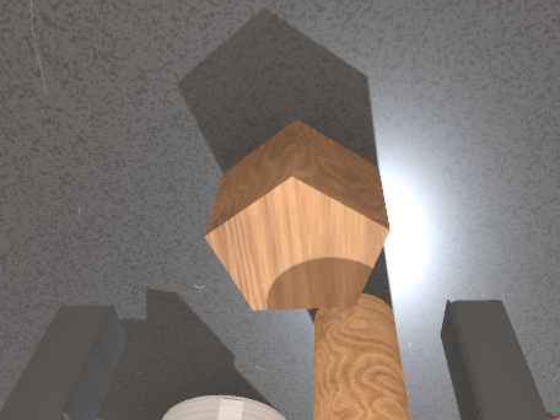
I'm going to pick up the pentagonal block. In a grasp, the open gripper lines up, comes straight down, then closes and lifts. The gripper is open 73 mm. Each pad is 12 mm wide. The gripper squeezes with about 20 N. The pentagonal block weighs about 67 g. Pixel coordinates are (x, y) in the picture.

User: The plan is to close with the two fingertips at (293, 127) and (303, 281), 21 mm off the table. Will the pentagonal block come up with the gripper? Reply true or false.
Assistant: true
